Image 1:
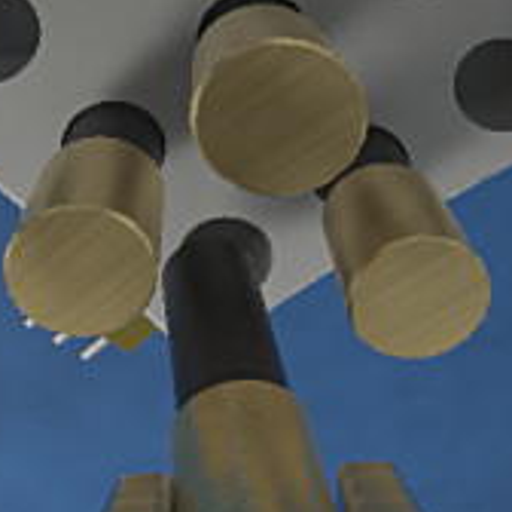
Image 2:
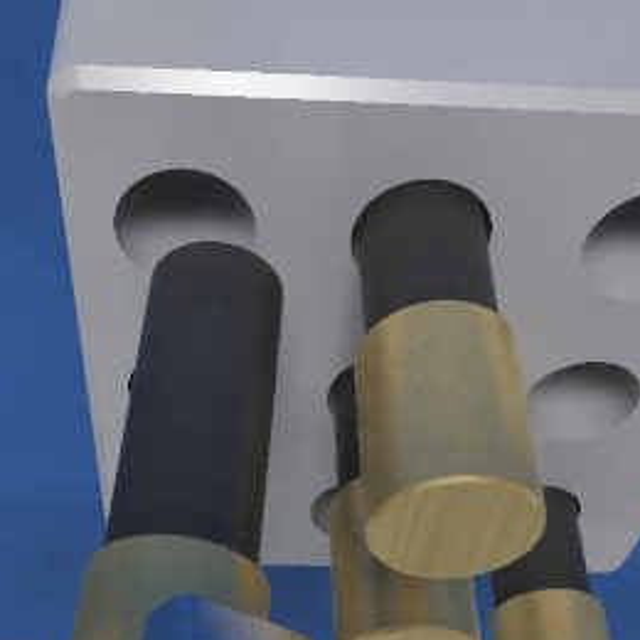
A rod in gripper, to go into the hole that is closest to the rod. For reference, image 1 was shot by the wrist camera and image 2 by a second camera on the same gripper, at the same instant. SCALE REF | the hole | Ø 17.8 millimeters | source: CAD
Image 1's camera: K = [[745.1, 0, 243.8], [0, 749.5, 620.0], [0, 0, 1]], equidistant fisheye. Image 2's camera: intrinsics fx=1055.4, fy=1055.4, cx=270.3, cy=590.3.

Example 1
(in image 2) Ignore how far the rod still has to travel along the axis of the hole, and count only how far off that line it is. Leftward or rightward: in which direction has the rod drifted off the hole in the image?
Rightward

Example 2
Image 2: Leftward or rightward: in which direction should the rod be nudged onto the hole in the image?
Leftward

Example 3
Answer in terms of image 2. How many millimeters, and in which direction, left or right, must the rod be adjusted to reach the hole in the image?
4 mm, left

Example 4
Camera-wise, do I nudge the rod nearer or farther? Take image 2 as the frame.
farther

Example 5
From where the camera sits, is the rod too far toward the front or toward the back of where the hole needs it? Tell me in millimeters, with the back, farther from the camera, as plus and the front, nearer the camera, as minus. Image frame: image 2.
-1 mm

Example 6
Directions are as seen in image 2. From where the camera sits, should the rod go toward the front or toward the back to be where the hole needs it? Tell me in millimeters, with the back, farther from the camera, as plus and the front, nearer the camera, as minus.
+1 mm

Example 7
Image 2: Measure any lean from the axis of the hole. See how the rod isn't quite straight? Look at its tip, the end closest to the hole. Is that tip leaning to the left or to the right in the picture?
Right

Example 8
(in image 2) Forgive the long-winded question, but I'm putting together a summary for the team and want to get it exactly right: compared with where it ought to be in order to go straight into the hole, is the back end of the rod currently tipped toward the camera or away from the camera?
Away
